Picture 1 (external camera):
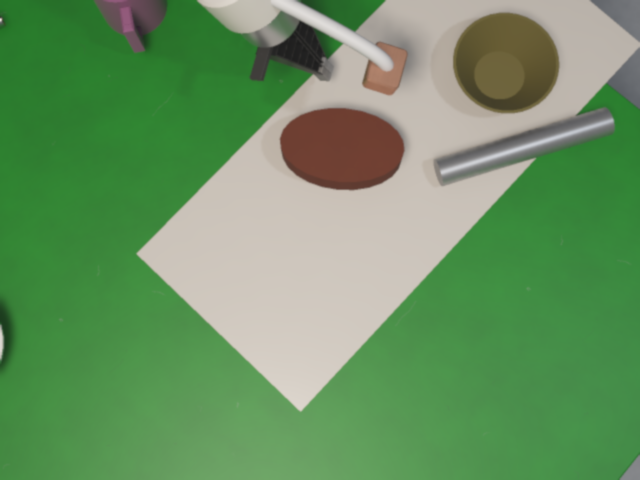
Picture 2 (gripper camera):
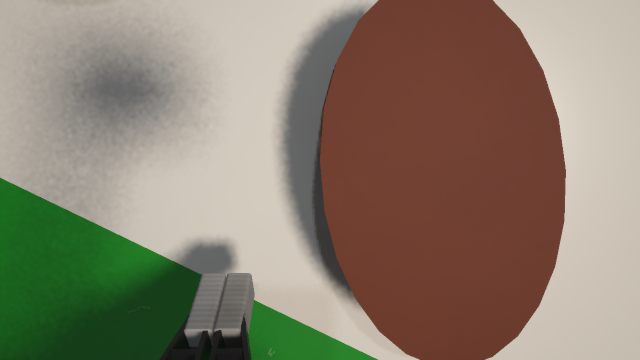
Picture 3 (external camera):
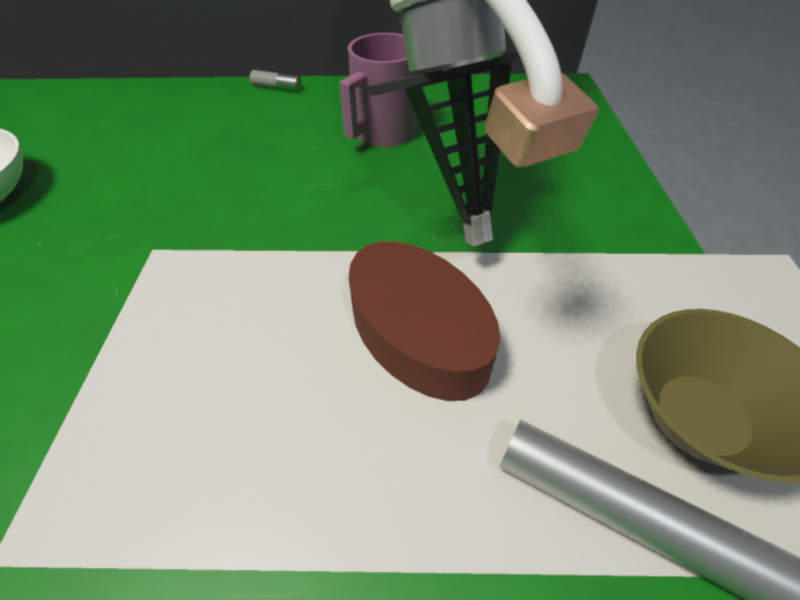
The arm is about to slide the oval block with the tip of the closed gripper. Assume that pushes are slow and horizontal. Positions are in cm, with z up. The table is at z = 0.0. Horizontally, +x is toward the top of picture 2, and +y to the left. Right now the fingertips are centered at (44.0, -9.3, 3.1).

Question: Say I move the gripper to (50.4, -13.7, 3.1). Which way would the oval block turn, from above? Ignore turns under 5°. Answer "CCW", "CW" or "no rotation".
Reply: CW

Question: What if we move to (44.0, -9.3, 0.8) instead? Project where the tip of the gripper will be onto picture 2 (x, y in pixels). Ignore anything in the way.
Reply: (241, 260)
